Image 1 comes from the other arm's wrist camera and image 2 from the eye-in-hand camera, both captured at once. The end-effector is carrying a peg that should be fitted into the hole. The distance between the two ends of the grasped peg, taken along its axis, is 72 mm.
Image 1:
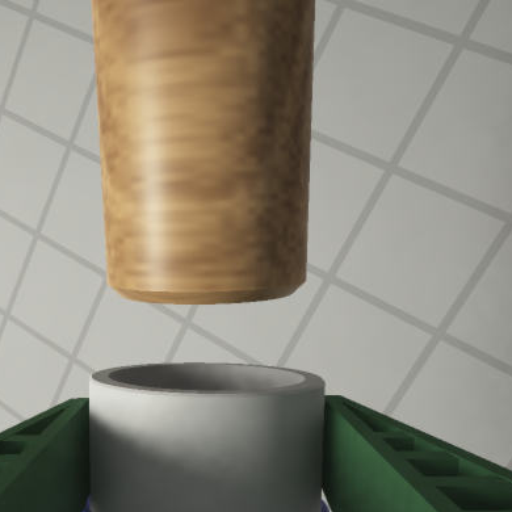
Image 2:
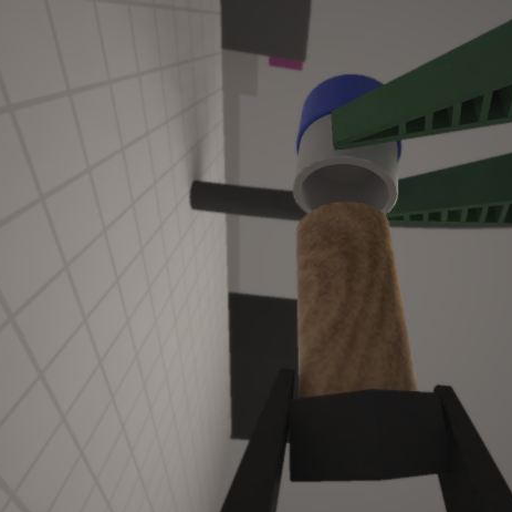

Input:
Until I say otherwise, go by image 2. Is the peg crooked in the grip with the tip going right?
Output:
No

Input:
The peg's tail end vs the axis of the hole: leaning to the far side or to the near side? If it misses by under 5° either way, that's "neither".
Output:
neither

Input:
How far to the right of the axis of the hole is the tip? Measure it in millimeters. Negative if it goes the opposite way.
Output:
0.0

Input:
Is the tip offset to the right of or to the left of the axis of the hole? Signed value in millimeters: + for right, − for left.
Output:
0.0

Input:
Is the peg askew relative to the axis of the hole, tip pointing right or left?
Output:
Left
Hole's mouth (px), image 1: (205,374)
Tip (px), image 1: (206,292)
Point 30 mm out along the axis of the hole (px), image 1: (208,185)
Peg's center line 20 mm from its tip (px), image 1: (204,159)
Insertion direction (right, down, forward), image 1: [-0.01, 1.00, 0.09]
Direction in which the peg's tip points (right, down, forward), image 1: [0.02, 0.97, 0.24]
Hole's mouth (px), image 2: (344,196)
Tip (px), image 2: (341,227)
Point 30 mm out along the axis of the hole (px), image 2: (338,270)
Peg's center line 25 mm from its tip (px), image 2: (348,294)
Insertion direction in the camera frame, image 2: [0.10, -0.88, 0.46]
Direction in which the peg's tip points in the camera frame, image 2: [-0.05, -0.88, 0.47]
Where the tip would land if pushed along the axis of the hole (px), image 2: (344,196)
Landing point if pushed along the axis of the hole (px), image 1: (205,374)
